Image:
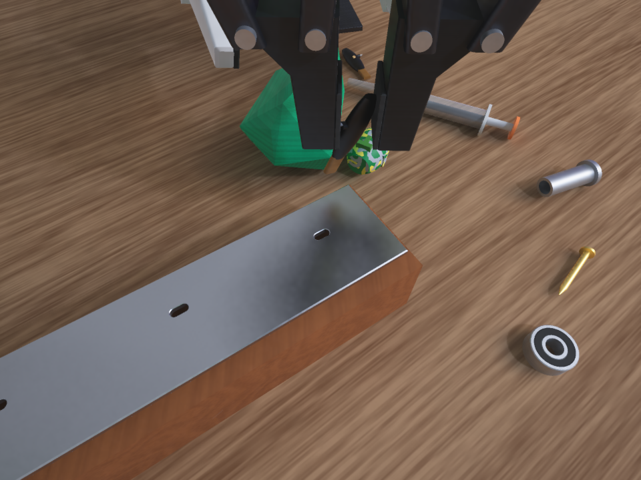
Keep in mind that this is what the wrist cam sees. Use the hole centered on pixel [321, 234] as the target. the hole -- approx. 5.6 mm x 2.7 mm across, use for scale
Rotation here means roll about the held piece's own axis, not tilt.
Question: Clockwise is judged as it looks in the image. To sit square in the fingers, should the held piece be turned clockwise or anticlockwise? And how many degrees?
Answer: Clockwise, 31.6°
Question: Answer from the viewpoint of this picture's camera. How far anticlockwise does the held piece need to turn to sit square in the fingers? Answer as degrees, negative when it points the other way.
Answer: -31.6
